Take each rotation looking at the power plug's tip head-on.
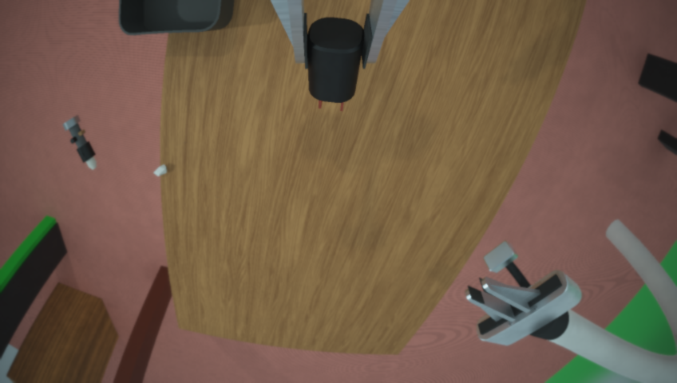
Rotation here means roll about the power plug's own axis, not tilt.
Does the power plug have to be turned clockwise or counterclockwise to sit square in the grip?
clockwise
